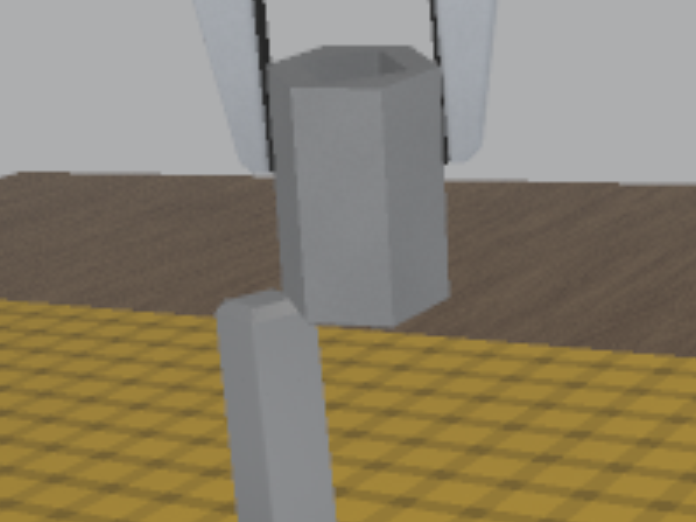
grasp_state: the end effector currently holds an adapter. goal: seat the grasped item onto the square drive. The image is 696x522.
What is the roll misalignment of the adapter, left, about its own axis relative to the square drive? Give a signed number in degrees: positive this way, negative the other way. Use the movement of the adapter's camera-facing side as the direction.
18
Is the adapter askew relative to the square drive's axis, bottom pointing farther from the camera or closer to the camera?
farther
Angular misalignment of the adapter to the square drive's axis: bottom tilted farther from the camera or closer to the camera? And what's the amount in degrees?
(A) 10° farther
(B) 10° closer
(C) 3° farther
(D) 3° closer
A
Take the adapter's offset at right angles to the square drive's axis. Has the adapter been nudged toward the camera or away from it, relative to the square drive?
Toward it
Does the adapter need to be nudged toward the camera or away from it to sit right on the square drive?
Away from it
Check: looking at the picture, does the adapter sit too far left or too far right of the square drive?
Too far right
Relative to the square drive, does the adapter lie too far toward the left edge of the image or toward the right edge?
It lies too far toward the right edge.
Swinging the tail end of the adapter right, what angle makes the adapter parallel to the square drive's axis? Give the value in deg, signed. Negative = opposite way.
-2
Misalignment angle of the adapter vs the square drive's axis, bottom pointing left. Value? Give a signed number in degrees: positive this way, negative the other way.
2
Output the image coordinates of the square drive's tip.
[263, 298]
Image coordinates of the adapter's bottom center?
[364, 295]
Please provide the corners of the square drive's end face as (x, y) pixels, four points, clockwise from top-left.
[220, 300], [272, 287], [306, 296], [254, 309]
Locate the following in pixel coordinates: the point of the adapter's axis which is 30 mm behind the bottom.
[354, 108]
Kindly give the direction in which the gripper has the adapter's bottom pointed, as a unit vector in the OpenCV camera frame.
[0.07, 0.96, 0.29]
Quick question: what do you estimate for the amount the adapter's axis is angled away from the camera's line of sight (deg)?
66°
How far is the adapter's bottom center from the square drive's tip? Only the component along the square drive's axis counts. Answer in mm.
4.6 mm
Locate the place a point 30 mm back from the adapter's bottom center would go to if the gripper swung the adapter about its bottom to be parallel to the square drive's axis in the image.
[345, 101]
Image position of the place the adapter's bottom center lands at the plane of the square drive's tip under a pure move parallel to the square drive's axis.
[367, 324]
